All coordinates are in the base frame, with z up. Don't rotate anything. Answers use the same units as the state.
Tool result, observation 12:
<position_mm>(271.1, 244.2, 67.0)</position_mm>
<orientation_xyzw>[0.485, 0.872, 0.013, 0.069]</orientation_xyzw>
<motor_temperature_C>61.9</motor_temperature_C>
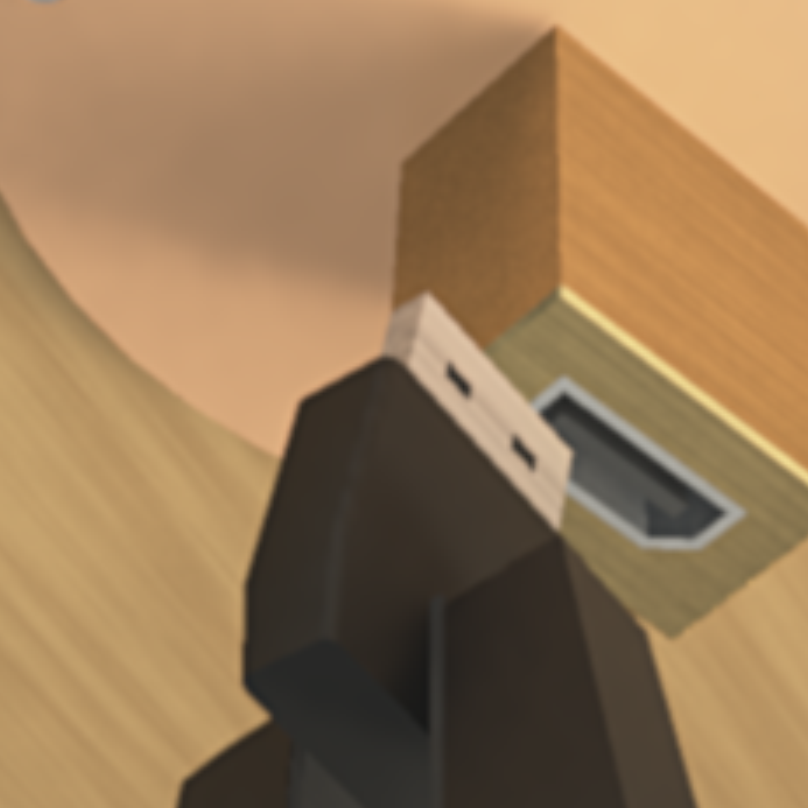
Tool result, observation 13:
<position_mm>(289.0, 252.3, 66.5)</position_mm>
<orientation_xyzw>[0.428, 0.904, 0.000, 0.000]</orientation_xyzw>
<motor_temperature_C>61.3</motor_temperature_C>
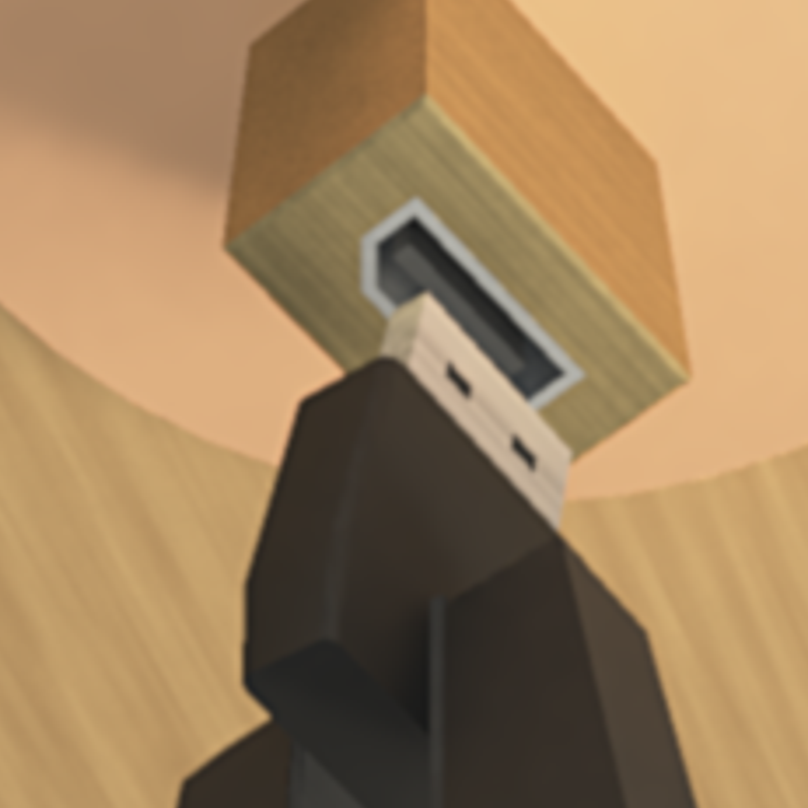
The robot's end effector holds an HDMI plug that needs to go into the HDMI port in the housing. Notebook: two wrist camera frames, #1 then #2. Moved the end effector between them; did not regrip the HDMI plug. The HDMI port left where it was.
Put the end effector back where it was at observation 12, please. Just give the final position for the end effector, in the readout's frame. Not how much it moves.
(271.1, 244.2, 67.0)

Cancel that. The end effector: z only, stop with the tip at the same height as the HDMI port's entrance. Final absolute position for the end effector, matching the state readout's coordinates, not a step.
(289.0, 252.3, 59.4)
